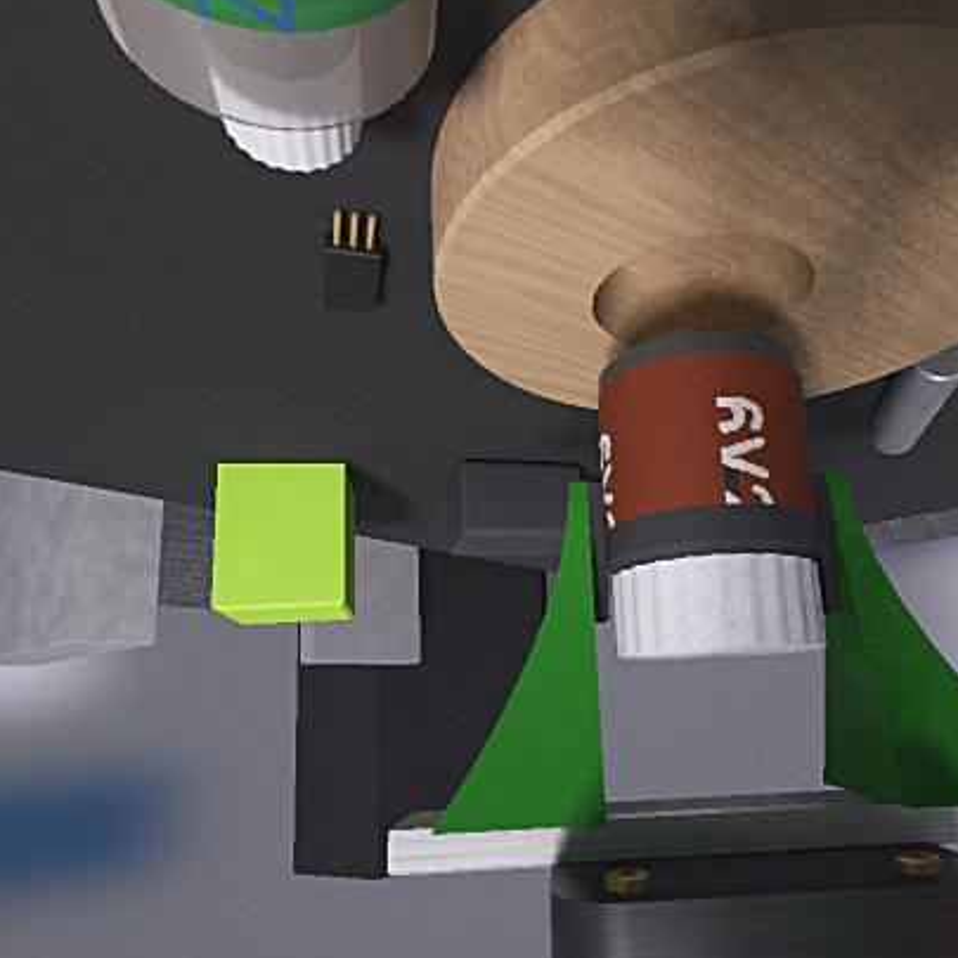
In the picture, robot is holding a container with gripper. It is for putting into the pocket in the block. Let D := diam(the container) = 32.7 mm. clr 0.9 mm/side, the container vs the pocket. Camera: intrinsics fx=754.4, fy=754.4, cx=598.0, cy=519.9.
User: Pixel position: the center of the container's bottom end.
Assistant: (695, 368)
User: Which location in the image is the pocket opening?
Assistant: (701, 299)
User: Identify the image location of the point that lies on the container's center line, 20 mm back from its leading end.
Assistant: (705, 484)
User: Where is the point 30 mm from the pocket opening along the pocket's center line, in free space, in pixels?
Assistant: (723, 483)
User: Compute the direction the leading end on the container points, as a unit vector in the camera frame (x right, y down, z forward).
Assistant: [-0.05, -0.97, 0.24]
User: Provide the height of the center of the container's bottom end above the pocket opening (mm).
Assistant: 7.7
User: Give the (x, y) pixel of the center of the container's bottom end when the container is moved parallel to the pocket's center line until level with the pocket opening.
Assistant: (691, 326)
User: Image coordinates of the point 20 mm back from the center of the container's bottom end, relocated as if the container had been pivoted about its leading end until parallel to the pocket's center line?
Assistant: (709, 484)
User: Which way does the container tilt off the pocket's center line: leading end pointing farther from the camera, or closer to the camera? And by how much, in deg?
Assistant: 1 degree farther
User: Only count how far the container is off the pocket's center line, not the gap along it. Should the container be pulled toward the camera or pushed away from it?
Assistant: pulled
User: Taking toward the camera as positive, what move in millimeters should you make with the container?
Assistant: 8.2 mm
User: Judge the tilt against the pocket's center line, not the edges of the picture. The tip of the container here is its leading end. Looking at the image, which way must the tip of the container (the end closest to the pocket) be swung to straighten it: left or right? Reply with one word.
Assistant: left
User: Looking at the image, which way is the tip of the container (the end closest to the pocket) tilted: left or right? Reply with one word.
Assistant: right
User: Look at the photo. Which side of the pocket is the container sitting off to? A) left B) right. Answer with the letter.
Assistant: A
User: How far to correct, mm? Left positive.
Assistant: -2.1 mm
